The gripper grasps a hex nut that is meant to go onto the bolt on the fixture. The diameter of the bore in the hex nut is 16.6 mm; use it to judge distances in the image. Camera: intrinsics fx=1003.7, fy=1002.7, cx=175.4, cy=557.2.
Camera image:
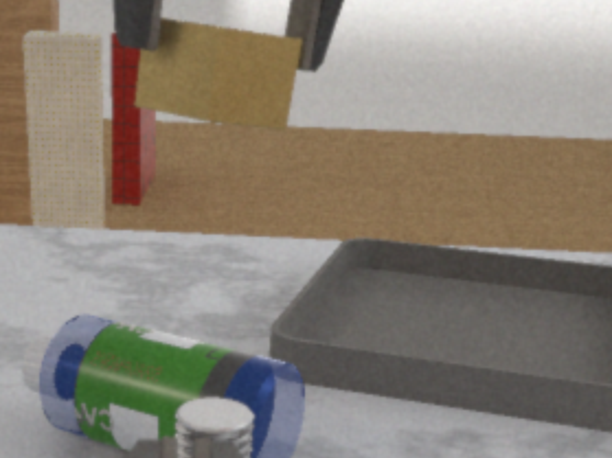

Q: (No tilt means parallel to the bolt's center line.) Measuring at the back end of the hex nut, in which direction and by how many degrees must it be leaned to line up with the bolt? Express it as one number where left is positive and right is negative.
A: +6°

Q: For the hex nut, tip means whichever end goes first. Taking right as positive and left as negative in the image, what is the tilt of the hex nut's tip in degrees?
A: -6°

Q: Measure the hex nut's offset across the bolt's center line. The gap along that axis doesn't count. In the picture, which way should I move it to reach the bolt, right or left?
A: right

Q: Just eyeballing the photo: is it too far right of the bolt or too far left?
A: It's too far left.

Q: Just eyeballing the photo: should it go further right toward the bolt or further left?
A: It should go further right.

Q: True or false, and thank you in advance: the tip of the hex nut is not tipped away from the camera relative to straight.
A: True

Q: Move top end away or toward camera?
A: toward

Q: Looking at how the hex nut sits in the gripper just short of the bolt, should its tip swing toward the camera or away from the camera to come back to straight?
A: Its tip should swing 4° away from the camera.

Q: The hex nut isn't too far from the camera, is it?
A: Yes, it is.

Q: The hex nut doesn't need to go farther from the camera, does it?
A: No, it doesn't.
